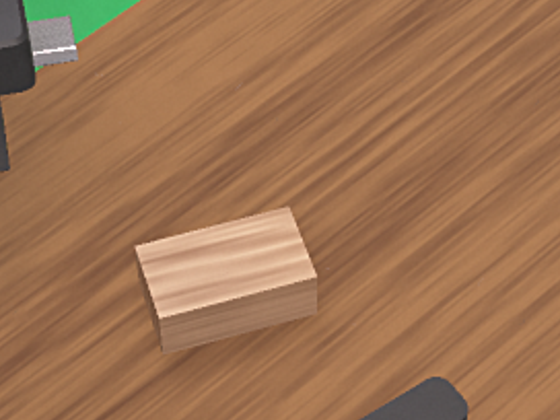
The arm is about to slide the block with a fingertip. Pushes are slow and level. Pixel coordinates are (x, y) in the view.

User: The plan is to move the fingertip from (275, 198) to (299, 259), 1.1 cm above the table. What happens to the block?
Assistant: It slides, and turns clockwise by about 30° (seen from above).
